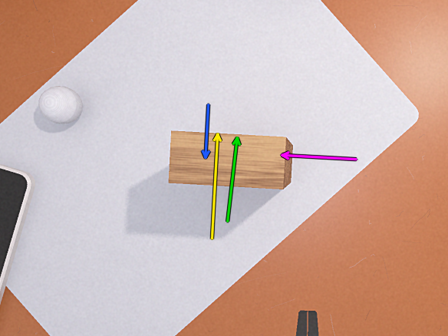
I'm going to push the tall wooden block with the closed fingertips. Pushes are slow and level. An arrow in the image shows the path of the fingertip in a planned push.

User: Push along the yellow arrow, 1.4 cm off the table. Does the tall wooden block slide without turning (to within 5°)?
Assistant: No
